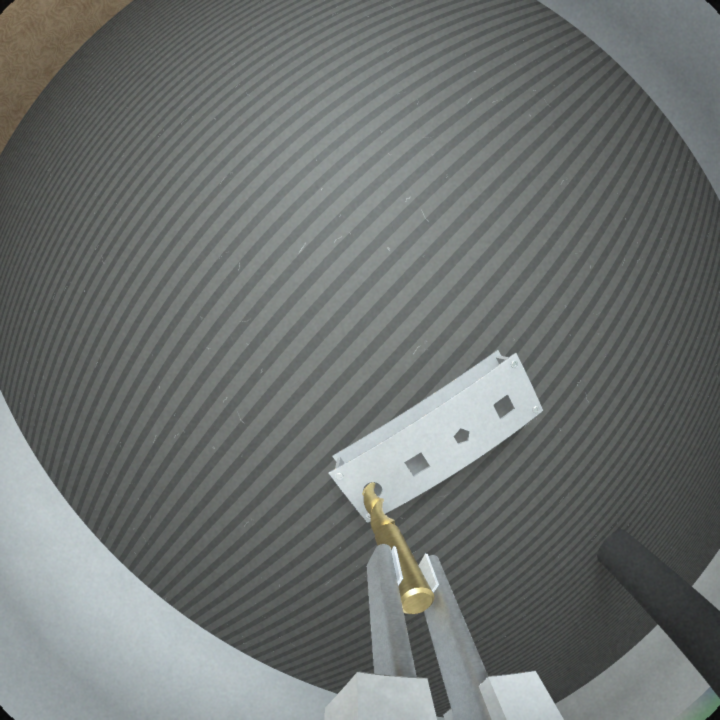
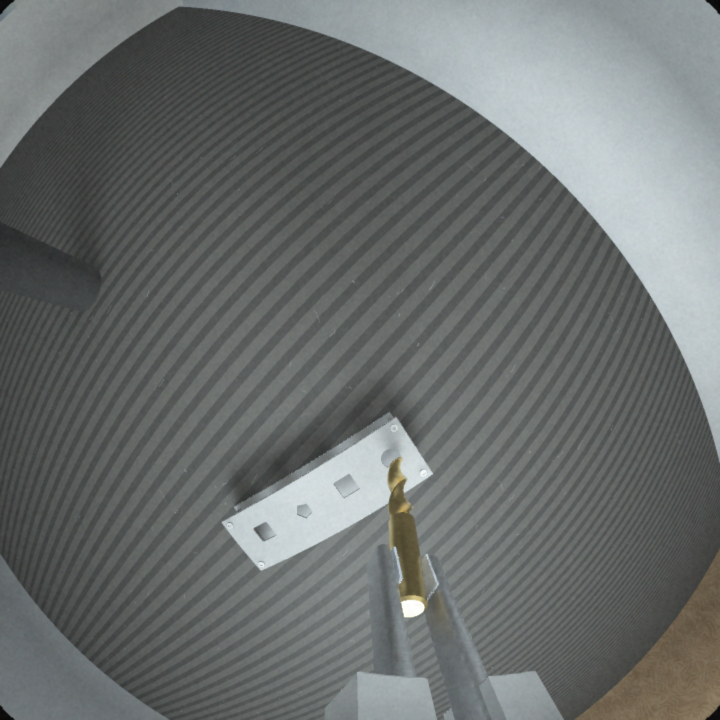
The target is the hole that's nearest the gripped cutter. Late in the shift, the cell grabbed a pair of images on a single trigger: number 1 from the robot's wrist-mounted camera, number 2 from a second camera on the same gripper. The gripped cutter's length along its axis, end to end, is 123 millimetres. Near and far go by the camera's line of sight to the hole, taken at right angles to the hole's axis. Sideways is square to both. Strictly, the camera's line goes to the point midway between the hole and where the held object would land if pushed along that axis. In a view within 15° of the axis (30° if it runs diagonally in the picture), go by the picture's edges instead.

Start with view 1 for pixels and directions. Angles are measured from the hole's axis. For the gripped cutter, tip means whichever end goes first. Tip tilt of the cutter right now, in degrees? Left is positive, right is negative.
+7°
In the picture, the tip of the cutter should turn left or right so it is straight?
right
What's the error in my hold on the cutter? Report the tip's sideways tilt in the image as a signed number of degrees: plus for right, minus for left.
-7°
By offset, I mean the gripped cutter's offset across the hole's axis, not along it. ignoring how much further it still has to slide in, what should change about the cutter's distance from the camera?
make it farther
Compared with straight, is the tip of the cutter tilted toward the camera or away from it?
The tip is tilted 9° away from the camera.
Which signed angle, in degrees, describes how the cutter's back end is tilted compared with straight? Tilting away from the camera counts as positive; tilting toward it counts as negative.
-9°
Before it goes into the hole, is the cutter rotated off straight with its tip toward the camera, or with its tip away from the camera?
It's rotated with its tip away from the camera.
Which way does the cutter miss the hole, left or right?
left
